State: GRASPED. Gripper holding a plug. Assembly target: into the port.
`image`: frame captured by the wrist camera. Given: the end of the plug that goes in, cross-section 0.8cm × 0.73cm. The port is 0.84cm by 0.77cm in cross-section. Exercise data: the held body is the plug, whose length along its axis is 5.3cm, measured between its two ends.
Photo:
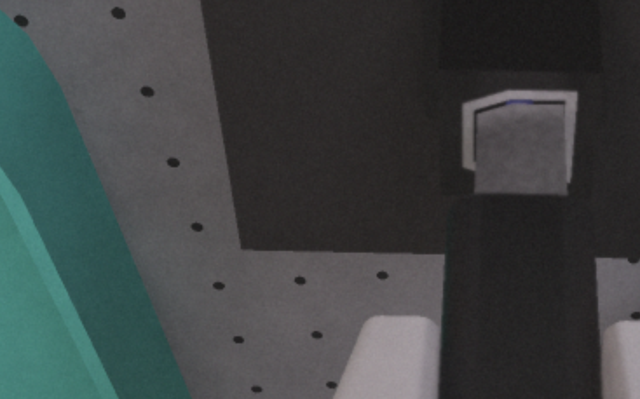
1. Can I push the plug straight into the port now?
Yes. It's lined up and straight, so slide it straight in.
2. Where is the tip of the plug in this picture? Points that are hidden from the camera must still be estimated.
[519, 137]
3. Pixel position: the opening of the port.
[518, 137]
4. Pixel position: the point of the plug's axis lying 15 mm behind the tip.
[519, 264]
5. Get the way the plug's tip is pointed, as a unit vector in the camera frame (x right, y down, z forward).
[0.01, -0.73, 0.68]
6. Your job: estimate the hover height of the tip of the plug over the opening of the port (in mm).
0.2 mm
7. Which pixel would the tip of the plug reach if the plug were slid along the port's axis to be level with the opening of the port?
[519, 136]
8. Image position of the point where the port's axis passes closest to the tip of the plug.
[518, 138]
